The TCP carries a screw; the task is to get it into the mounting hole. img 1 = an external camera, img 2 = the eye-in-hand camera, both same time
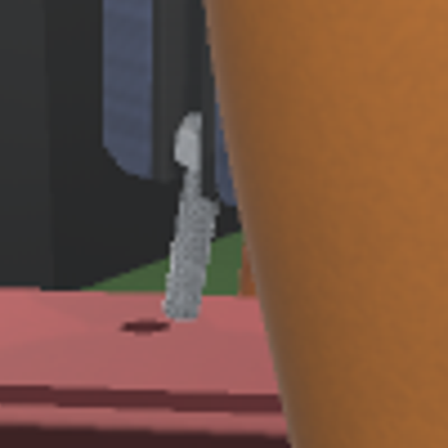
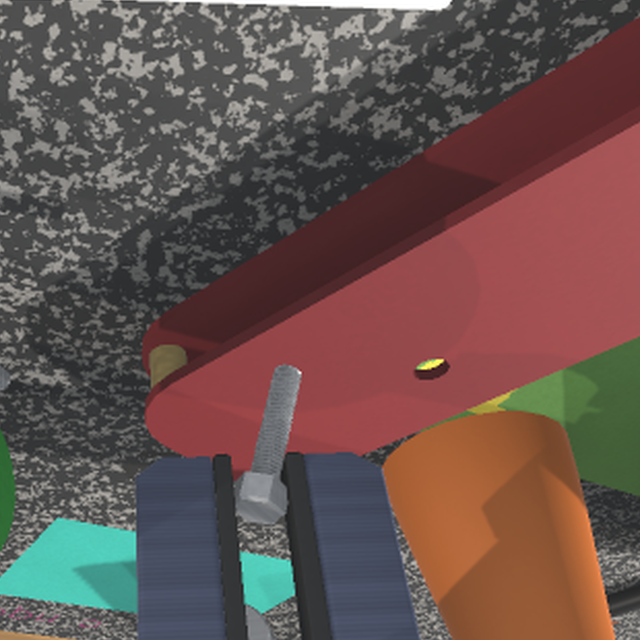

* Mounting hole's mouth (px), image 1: [144, 326]
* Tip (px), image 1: [180, 312]
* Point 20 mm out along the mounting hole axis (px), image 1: [137, 97]
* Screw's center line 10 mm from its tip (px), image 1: [198, 204]
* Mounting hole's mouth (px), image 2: [431, 369]
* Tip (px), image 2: [287, 373]
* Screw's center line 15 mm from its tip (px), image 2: [260, 494]
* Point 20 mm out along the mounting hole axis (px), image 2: [481, 520]
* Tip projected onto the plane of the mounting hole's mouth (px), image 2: [278, 326]
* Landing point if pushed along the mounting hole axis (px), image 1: [182, 390]
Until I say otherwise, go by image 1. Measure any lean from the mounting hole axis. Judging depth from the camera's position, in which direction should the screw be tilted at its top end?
Away from the camera's position
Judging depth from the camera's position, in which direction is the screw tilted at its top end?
Toward the camera's position
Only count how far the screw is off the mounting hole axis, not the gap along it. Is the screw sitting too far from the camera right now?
No
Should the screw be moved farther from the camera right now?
Yes
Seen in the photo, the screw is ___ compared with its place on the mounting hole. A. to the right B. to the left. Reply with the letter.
A
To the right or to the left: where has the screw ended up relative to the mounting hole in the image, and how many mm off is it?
To the right, 3 mm
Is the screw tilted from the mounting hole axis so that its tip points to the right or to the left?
Left
